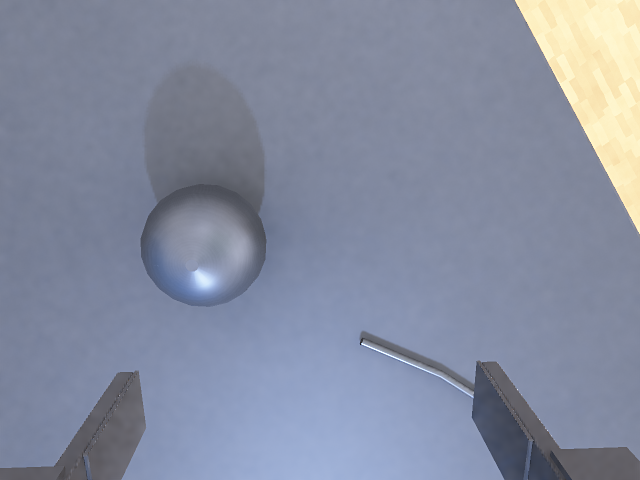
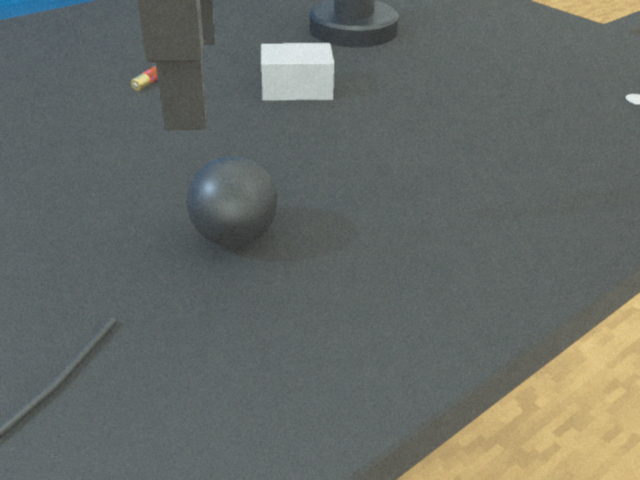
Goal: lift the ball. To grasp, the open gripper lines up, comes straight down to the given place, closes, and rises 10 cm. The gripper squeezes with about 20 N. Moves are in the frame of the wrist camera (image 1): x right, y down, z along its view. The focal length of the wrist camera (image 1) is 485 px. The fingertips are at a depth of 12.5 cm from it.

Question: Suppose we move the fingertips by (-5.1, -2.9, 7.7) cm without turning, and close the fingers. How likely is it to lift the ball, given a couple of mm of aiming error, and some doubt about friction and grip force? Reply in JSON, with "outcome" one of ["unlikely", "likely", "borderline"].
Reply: {"outcome": "borderline"}

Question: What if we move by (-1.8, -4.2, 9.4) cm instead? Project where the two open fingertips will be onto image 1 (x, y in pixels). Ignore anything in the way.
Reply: (179, 236) and (368, 232)

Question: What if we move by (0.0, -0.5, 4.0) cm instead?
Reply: (186, 344) and (436, 337)
